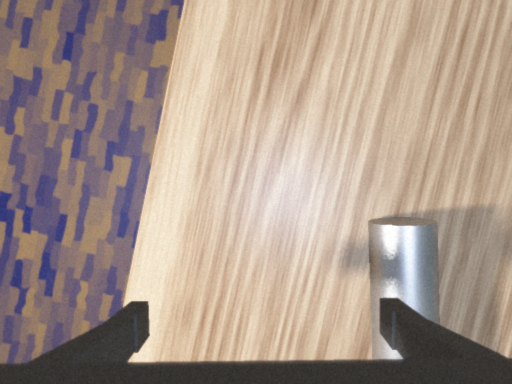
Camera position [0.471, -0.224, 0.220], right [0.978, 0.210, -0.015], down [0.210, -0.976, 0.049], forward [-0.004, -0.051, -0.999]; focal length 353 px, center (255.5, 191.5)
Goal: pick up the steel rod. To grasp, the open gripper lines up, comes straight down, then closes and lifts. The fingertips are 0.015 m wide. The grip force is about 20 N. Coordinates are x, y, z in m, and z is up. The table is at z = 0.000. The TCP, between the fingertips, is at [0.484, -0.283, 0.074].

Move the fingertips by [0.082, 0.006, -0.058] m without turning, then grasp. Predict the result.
It's held firmly, and lifts cleanly.

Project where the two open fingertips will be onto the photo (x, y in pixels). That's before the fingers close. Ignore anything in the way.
[319, 298] and [486, 295]

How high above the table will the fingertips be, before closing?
0.016 m

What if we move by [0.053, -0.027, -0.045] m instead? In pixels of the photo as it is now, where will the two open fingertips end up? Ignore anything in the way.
[259, 351] and [434, 349]

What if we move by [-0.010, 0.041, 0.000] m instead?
[145, 219] and [378, 214]
